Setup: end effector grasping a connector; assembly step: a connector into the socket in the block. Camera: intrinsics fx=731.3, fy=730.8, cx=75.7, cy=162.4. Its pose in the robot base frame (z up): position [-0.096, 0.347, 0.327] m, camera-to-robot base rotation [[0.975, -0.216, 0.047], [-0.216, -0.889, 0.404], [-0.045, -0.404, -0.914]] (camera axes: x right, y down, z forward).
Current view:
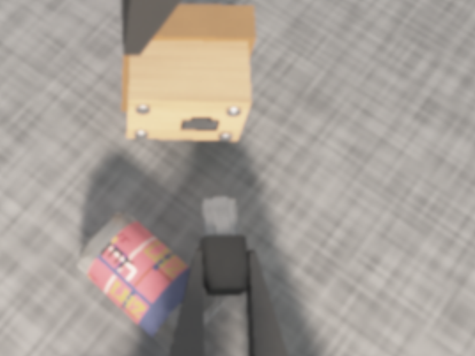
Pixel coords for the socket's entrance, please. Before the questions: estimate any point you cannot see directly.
(199, 125)
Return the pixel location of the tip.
(218, 201)
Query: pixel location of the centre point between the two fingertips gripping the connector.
(223, 252)
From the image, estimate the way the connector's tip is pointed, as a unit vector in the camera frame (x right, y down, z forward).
[0.00, -0.91, 0.41]
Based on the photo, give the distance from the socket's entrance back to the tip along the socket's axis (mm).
31
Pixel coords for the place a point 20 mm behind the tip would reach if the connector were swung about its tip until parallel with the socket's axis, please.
(219, 253)
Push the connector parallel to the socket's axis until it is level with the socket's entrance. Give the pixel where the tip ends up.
(216, 128)
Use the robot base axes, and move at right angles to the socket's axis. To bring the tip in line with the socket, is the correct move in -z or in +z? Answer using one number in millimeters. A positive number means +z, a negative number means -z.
2
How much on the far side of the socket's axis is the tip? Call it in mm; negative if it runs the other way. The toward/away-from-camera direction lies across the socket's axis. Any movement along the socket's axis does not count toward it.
3
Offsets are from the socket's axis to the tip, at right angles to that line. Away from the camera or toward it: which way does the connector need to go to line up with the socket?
toward
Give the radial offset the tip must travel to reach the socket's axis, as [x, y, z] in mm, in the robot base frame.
[-6.3, 1.7, 2.2]
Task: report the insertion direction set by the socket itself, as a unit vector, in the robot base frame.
[0.27, 0.96, 0.00]
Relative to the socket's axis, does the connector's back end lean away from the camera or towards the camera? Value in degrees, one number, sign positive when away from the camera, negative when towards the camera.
0
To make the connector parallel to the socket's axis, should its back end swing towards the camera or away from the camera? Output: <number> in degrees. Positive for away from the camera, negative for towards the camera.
0
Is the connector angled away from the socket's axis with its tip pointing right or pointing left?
Left
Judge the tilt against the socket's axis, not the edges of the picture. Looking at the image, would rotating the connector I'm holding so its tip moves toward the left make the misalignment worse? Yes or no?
Yes
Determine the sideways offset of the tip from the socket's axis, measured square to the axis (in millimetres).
7
